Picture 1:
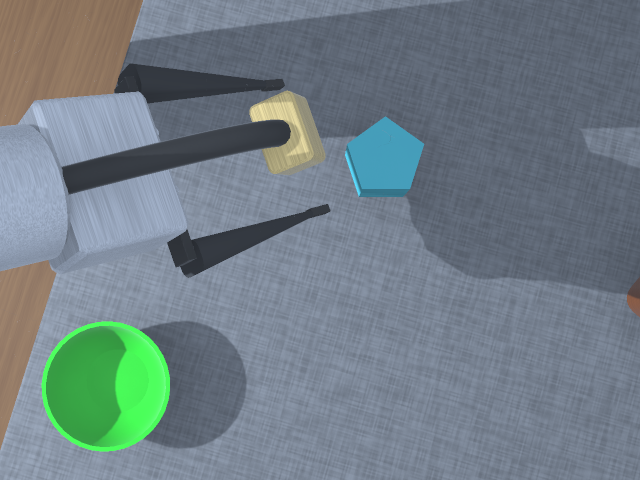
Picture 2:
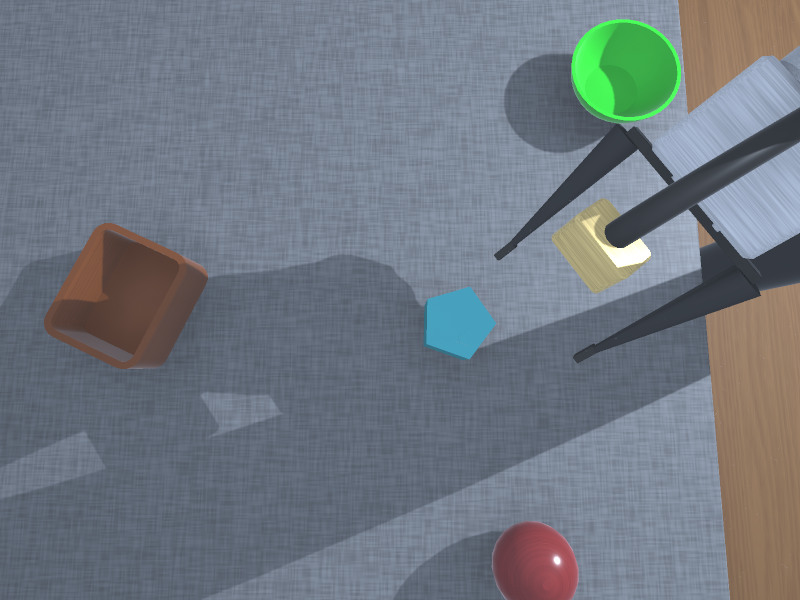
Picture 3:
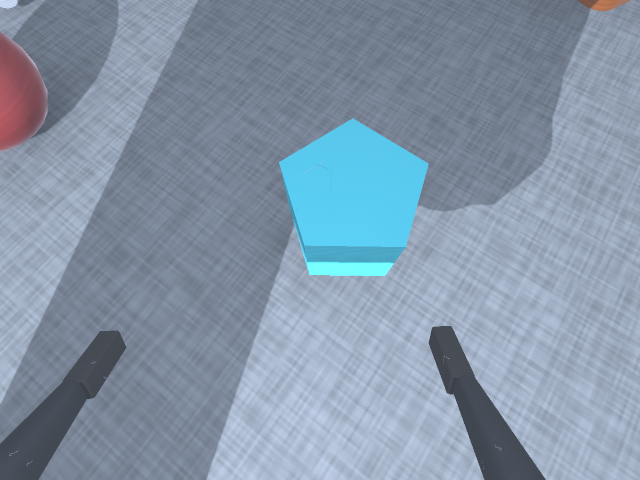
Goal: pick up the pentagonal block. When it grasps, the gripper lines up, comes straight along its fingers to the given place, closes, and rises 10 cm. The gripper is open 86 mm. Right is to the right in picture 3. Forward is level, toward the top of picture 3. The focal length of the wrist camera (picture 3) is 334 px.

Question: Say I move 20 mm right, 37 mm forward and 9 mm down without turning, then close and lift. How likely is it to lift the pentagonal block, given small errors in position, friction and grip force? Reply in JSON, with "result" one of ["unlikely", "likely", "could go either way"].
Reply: {"result": "could go either way"}

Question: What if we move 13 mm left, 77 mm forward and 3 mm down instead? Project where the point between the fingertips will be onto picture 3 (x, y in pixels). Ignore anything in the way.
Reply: (251, 120)

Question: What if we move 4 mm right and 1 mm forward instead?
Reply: (292, 334)

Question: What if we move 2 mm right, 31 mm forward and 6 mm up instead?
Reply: (285, 228)

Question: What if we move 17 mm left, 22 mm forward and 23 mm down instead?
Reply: (242, 277)
